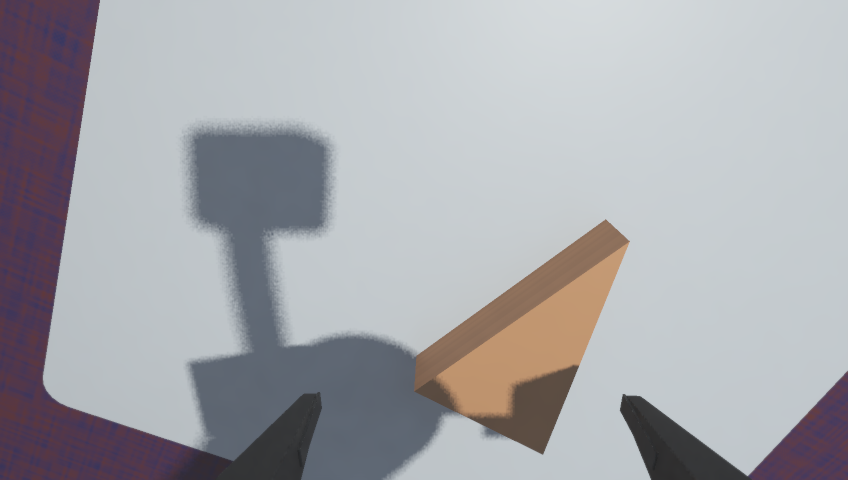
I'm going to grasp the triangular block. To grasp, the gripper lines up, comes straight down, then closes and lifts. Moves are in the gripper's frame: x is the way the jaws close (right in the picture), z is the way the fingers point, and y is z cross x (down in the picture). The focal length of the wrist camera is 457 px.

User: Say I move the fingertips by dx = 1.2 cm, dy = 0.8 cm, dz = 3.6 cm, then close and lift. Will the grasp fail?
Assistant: No

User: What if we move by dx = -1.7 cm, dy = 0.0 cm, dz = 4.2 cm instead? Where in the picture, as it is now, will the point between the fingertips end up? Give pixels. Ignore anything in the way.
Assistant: (416, 324)

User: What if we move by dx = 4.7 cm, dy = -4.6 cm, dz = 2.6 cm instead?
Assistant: (620, 223)
